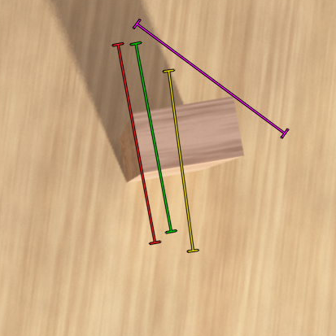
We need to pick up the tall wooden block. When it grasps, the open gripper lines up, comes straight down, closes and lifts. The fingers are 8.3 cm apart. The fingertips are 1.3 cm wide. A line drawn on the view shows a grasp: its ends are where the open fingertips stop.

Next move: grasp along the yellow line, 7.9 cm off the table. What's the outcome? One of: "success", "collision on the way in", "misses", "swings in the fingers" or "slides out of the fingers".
success
